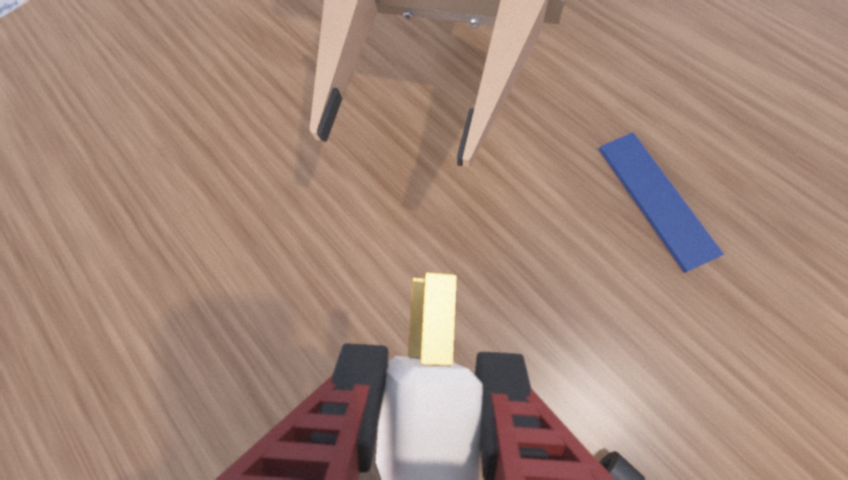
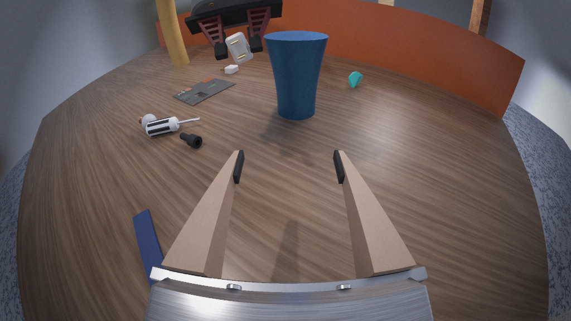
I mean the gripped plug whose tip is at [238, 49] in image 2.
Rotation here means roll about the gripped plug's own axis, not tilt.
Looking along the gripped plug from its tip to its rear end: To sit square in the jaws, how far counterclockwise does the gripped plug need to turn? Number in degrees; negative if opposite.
-15

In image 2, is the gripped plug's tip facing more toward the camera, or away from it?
toward

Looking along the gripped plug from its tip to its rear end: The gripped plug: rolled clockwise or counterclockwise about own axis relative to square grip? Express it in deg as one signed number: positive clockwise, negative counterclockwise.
-15
